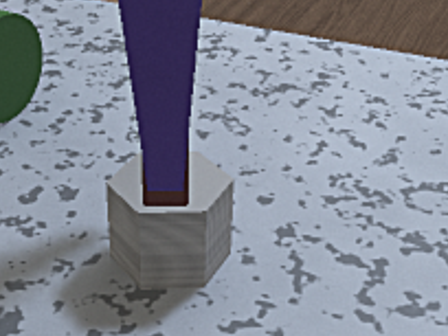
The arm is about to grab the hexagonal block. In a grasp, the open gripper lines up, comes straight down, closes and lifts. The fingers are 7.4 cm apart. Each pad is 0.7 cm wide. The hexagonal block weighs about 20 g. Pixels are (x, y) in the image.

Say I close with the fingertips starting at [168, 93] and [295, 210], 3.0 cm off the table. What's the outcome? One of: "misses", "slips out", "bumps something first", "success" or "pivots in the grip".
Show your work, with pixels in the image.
Way in: clear.
Between the pads: nothing. They close 0.4 cm short of it.
Answer: misses
